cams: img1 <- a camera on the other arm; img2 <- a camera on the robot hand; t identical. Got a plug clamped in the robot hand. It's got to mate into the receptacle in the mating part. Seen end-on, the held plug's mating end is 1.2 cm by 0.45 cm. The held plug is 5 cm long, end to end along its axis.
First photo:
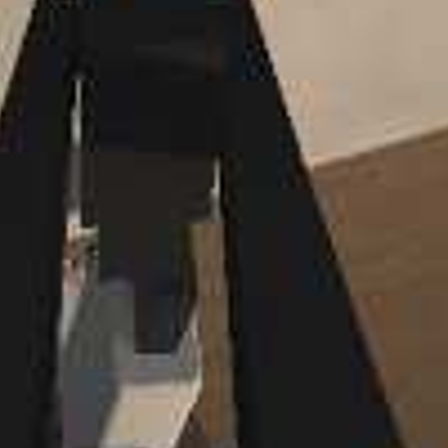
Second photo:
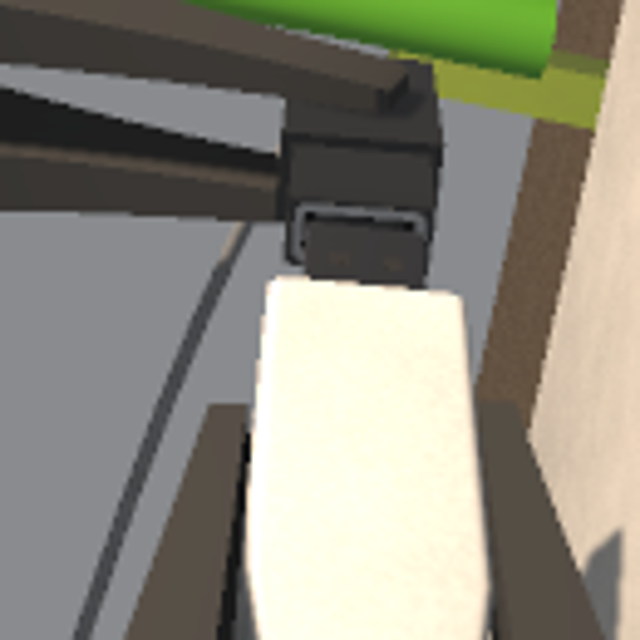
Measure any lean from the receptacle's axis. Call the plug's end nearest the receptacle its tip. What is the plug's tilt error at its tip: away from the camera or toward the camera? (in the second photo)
The tip is off by 9° toward the camera.

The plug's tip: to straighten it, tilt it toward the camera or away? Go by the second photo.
Away, by 9°.

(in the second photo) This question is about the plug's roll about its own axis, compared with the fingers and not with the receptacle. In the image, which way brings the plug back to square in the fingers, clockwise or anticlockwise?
anticlockwise

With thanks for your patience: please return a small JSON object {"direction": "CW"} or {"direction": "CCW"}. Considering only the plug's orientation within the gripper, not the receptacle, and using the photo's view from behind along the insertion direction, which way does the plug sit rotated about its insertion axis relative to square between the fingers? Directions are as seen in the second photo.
{"direction": "CW"}

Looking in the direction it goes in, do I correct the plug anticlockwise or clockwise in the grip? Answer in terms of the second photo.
anticlockwise

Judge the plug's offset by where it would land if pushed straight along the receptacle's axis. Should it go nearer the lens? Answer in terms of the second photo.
No

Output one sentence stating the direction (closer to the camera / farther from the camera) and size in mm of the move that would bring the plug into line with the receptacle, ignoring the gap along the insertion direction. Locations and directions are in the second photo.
Move it 3.7 mm farther from the camera.
